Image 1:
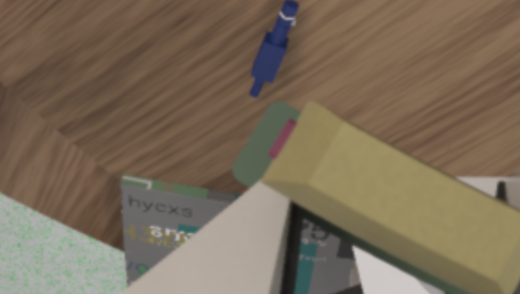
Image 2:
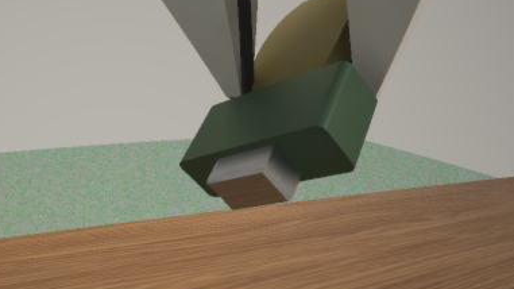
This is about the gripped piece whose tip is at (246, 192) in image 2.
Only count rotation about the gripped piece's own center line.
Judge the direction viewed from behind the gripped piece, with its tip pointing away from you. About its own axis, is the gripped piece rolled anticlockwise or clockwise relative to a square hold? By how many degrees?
clockwise, 27°
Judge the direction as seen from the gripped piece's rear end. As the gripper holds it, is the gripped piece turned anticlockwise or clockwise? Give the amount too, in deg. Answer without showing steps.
clockwise, 27°
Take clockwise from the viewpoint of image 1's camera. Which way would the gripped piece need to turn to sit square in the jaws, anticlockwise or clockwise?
anticlockwise
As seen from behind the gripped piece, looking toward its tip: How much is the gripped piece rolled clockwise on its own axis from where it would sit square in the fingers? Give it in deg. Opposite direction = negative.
27
